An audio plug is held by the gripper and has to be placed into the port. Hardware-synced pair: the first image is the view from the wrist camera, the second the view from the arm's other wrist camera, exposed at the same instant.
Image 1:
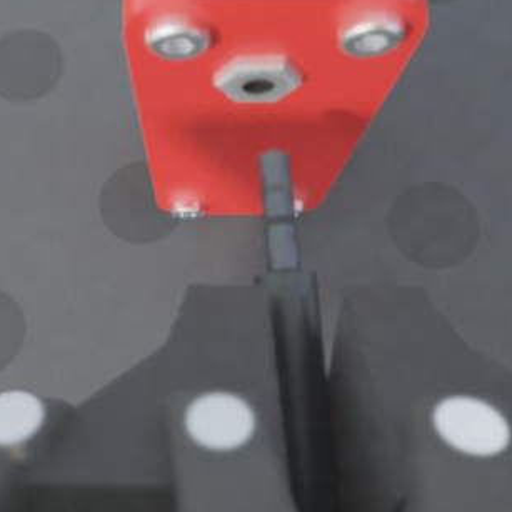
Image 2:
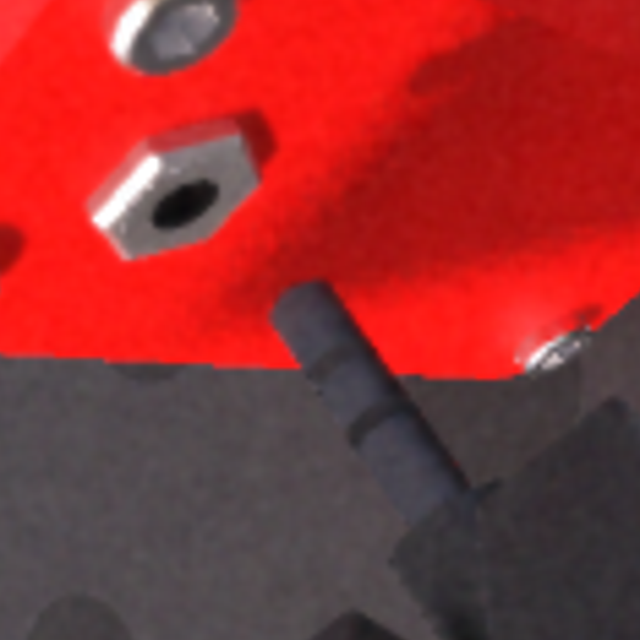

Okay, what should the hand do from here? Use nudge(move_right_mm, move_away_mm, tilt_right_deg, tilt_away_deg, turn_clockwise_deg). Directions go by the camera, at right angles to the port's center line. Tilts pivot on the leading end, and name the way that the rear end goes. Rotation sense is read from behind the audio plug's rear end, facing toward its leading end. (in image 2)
nudge(-2.4, -0.7, -3, 2, 0)
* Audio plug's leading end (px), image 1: [273, 152]
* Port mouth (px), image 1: [258, 86]
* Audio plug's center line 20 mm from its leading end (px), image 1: [289, 333]
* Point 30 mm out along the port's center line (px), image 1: [264, 361]
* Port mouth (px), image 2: [184, 204]
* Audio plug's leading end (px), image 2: [295, 295]
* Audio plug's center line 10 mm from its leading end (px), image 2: [405, 455]
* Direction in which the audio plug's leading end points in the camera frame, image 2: [-0.49, -0.76, 0.43]
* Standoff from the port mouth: 7 mm
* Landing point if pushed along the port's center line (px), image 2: [229, 186]
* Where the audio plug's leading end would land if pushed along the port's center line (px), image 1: [271, 93]
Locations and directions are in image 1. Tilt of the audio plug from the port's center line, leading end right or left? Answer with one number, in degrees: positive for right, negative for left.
-3.3
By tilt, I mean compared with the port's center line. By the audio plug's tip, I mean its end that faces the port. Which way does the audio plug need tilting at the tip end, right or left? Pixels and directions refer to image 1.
Right
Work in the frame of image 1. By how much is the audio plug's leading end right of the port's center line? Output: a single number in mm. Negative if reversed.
+1
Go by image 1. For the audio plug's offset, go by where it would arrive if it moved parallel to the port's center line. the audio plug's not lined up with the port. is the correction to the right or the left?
to the left
